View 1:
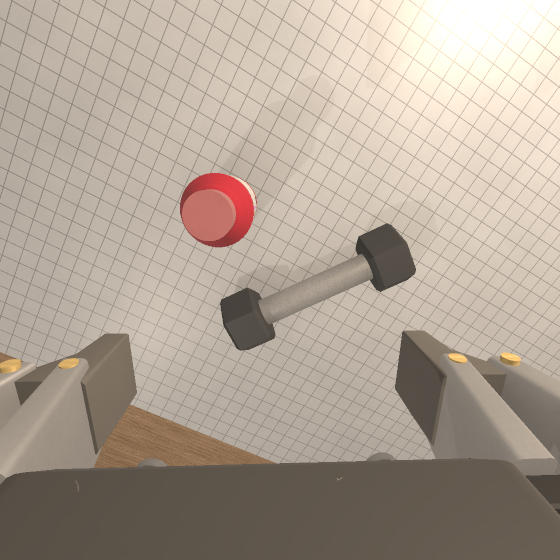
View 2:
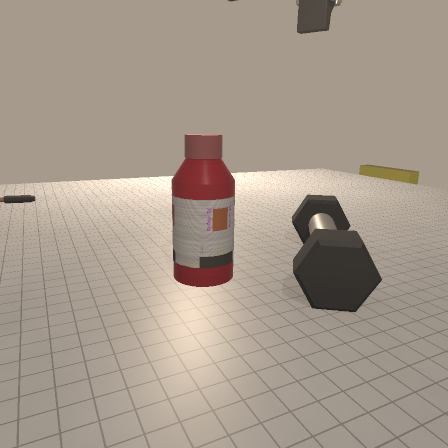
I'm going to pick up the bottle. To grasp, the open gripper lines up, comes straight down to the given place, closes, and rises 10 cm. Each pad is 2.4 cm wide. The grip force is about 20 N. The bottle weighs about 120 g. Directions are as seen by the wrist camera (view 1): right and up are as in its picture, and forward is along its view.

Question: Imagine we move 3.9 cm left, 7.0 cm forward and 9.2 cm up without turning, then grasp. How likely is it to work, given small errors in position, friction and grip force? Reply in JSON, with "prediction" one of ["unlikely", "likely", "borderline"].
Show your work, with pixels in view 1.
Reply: Open fingertips: (123, 170) and (286, 172)
Their height above the table: 9.4 cm
Way in: clear.
The fingers overlap it by 1.6 cm from their tips.
They only catch its edge, so the first finger pushes it aside.
Answer: {"prediction": "unlikely"}

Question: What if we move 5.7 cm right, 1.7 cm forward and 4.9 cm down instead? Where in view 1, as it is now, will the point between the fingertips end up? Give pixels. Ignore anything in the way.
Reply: (410, 471)

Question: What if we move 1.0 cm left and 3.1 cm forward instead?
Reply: (248, 344)

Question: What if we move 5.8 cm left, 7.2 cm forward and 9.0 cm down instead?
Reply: (174, 483)

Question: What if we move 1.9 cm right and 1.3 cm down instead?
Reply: (320, 398)
